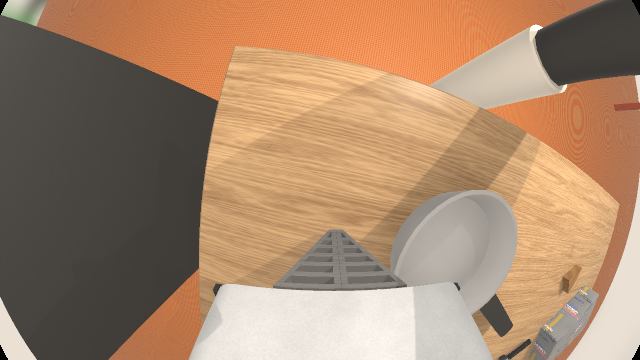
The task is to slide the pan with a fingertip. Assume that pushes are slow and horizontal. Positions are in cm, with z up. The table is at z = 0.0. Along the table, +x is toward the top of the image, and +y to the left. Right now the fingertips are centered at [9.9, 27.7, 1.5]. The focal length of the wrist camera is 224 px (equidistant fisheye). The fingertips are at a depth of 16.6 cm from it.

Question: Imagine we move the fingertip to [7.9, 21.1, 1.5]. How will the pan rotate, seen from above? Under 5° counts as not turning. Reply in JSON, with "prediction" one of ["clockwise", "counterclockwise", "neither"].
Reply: {"prediction": "neither"}

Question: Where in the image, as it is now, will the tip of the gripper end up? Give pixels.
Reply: [414, 254]

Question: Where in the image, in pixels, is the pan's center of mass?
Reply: [456, 261]

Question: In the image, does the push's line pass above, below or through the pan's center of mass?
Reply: Through it
